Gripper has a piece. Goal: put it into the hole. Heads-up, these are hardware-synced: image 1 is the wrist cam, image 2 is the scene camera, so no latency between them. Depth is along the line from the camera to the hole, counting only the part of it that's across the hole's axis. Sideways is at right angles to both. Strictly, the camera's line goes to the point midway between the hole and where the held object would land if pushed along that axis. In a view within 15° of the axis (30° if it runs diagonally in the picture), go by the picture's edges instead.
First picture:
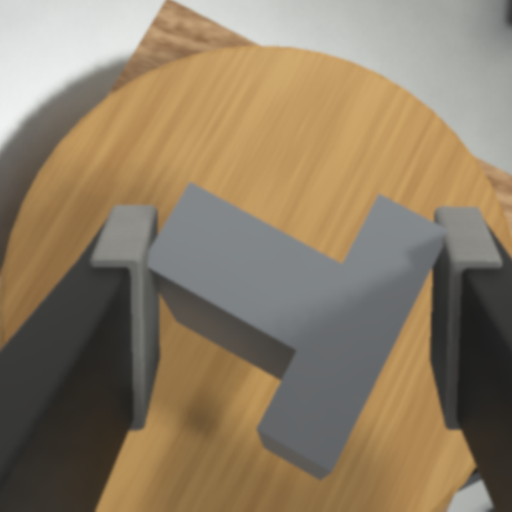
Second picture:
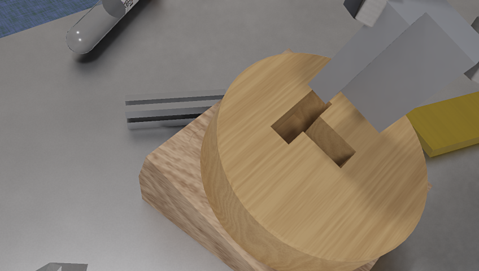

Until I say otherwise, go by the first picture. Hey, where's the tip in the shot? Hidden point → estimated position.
(279,337)
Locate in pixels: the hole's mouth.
(291,319)
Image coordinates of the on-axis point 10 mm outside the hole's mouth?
(294,313)
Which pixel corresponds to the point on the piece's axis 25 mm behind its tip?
(279,317)
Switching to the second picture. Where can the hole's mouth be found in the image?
(320,132)
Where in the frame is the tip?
(359,95)
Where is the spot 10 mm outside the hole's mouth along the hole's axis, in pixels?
(330,122)
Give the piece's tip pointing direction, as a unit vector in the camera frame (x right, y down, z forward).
[-0.36, 0.41, 0.84]
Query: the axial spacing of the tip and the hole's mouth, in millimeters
29
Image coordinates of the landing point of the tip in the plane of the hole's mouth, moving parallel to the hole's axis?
(330,125)
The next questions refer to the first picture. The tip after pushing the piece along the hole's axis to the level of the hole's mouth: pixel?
(272,350)
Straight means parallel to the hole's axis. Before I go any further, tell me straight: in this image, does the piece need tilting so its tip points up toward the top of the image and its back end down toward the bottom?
Yes
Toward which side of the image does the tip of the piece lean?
Right
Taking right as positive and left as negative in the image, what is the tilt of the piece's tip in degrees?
4°
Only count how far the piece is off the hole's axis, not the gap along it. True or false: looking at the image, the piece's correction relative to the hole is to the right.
True
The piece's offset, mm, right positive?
-4 mm
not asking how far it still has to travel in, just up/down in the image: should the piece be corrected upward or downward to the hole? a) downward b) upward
b
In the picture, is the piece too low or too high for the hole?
It's too low in the picture.
